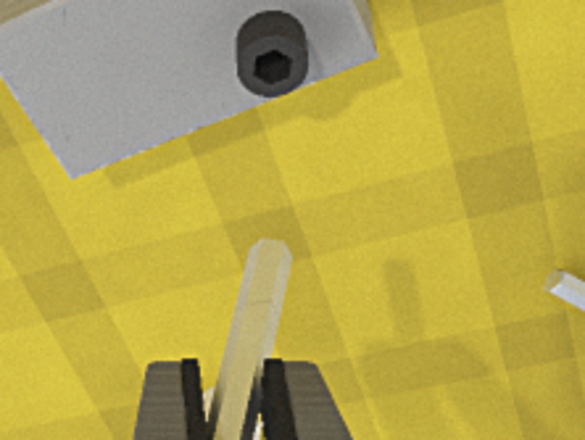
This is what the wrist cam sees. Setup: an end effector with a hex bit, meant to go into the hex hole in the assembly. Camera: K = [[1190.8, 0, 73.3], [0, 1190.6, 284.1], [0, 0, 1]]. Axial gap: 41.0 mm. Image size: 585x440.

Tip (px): [271, 250]
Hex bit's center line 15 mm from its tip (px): [251, 337]
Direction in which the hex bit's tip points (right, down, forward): [0.27, -0.72, 0.64]
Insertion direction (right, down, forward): [0.09, -0.67, 0.73]
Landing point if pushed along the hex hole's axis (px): [261, 77]
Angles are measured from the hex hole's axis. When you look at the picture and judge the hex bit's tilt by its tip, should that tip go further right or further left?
The tip should go further left.
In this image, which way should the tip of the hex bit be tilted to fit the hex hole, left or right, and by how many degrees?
Left, 12 degrees
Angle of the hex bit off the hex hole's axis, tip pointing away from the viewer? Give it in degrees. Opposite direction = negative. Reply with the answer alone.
-4
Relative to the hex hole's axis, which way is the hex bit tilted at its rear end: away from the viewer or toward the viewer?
Away
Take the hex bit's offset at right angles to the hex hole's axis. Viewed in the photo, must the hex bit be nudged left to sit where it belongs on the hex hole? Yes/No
No
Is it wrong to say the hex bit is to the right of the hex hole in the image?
Yes
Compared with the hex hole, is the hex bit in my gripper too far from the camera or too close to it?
It's too far from the camera.
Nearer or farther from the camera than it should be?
farther
